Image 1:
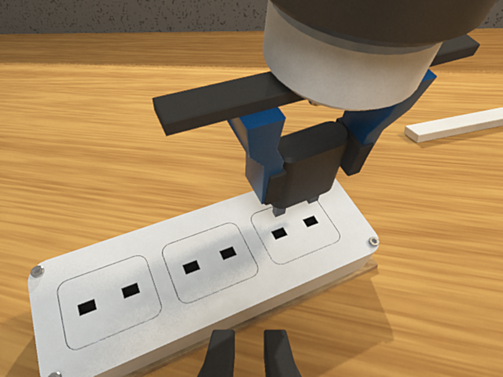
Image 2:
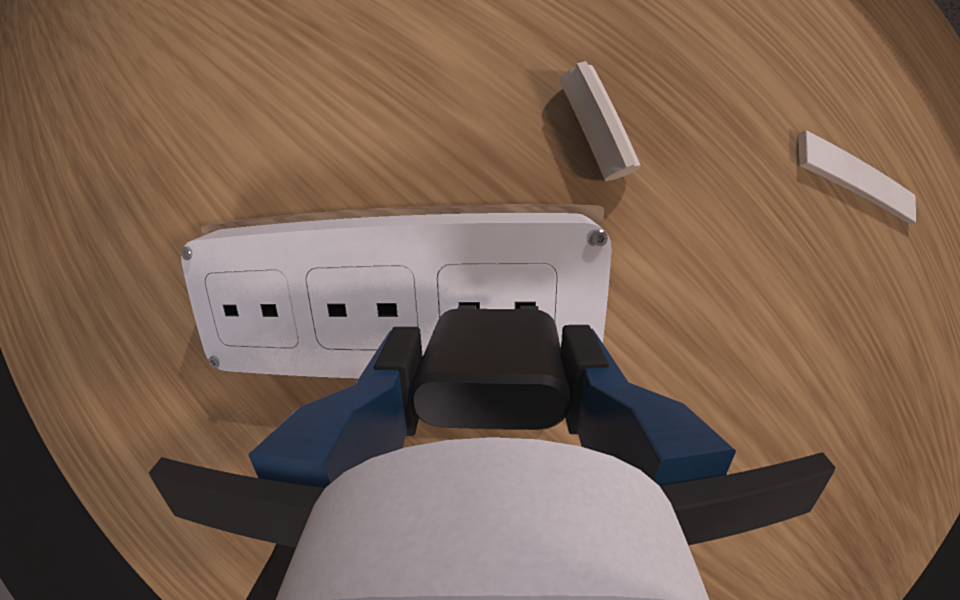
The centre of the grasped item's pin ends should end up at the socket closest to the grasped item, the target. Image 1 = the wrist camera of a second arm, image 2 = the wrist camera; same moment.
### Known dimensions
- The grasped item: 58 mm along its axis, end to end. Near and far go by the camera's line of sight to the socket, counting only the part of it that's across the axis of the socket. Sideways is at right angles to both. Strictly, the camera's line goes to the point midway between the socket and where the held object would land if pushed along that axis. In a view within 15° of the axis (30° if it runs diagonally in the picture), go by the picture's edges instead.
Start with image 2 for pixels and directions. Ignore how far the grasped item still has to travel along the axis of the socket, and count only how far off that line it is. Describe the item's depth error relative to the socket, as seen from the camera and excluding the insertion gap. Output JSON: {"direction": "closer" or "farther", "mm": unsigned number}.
{"direction": "closer", "mm": 5.6}

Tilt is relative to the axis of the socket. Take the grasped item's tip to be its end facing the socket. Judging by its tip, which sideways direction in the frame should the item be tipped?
Left

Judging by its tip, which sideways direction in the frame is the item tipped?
Right

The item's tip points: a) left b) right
b
